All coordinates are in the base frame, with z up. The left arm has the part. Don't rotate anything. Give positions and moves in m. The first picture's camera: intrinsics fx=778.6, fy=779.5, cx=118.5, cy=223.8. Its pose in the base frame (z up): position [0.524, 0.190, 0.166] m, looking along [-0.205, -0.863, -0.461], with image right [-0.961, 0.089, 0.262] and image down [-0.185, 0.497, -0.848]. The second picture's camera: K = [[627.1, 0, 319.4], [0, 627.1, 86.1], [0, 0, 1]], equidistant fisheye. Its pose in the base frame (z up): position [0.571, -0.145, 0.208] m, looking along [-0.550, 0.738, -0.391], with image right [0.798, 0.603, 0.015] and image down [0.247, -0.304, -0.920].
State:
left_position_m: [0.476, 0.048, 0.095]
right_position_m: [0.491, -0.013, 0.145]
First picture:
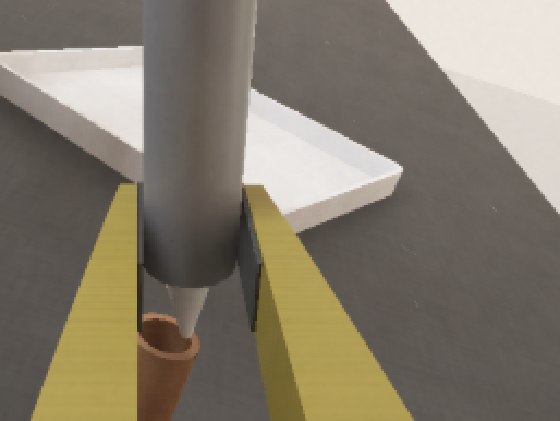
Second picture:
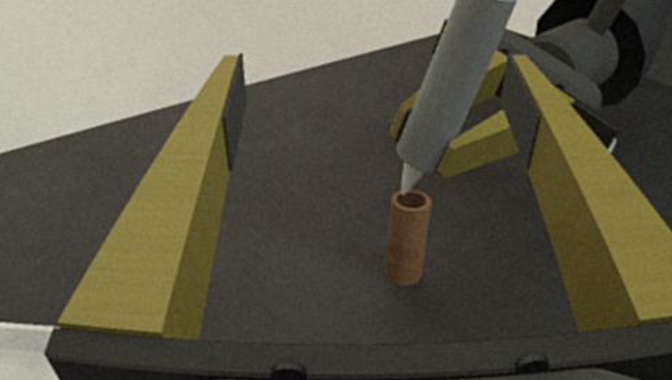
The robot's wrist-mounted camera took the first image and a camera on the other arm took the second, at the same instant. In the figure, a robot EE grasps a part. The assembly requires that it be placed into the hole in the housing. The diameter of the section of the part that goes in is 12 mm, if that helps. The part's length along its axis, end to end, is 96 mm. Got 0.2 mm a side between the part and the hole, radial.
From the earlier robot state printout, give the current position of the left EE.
[0.476, 0.048, 0.095]

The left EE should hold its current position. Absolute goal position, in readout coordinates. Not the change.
[0.476, 0.048, 0.095]

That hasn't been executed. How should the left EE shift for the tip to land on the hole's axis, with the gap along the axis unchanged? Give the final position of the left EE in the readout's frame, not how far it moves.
[0.480, 0.047, 0.095]
